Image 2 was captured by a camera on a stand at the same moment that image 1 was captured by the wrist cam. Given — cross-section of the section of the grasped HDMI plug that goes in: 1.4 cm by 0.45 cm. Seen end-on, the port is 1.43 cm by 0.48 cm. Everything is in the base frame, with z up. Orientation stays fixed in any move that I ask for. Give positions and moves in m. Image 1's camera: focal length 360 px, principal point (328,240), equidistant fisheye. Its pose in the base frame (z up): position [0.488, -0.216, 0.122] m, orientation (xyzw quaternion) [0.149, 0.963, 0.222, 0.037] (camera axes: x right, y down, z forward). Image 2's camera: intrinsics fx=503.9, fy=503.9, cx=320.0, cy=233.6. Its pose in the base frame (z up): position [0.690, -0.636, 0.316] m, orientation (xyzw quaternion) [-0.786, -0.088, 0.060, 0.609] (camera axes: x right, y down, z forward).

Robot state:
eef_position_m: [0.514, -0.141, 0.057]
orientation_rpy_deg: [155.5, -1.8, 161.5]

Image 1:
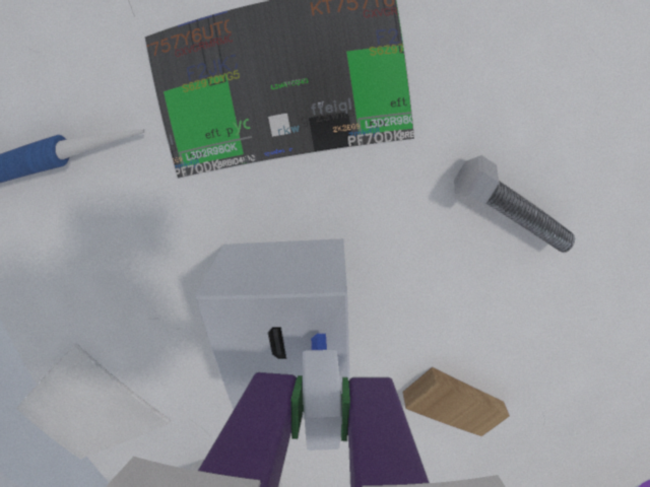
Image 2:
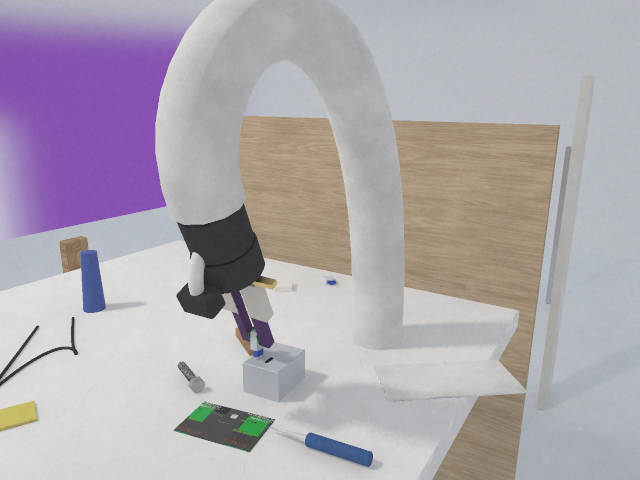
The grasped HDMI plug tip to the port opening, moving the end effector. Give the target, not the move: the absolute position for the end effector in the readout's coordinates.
[0.527, -0.144, 0.054]
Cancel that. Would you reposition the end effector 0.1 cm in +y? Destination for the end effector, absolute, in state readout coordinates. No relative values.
[0.514, -0.140, 0.057]
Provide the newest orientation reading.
[155.5, -1.8, 161.5]
